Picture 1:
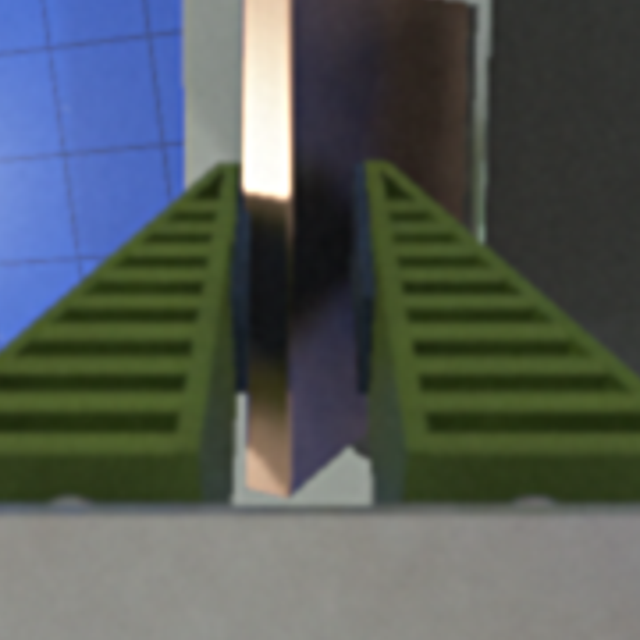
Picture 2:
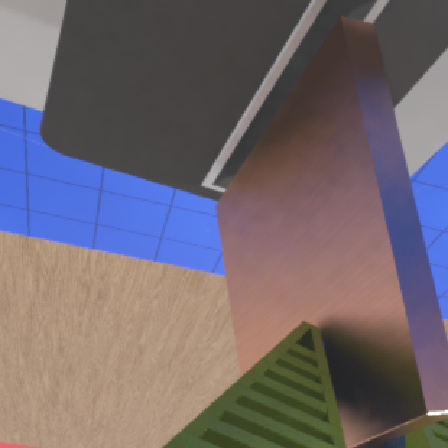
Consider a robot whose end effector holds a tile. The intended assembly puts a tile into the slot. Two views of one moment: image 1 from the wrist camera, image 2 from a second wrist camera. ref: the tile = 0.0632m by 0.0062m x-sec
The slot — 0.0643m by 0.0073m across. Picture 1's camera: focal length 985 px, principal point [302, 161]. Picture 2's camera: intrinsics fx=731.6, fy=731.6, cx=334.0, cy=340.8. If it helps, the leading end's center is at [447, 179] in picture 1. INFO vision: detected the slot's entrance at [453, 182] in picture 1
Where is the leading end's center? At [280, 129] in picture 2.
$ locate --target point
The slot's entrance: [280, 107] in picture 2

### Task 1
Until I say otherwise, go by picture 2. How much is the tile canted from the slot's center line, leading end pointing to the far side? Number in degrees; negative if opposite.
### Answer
-5
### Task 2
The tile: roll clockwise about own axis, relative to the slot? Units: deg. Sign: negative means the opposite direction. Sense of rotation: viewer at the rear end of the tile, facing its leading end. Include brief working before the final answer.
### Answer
Across its leading end, its midline runs from [266, 127] to [294, 131]
Matched to the slot, that would run from [266, 127] to [294, 131]
So it's rolled about 0°
Answer: 0
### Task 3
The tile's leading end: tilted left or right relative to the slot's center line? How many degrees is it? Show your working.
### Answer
Leading end at [280, 129]
30 mm back along its center line: [306, 269]
If it were straight, that would be at [269, 263]
The difference has a component of 37.9 px right
At about 5.47 px/mm, that's 37.9 / 5.47 = 6.9 mm
Its rear end leans asin(6.9 / 30) = 13° that way, so its leading end points left
Answer: 13° left
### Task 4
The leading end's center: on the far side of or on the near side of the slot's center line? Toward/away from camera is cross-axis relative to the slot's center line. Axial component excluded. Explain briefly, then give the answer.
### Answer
Leading end at [280, 129], slot at [280, 107]
Gap along the axis ≈ 4.1 mm
Pushed straight in, it lands at [282, 112]
Its miss has a component of 4.5 px to the far side
Scale that way ≈ 3.39 px/mm
Offset = 4.5 / 3.39 = 1.3 mm
Answer: Far side
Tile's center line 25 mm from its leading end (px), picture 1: [393, 198]
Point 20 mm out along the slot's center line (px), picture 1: [442, 199]
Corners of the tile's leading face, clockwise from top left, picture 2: [340, 14], [373, 22], [240, 206], [215, 205]
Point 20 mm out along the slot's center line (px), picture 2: [273, 193]
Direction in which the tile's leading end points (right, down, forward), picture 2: [-0.18, -0.95, 0.27]
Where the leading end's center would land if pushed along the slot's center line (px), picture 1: [449, 175]
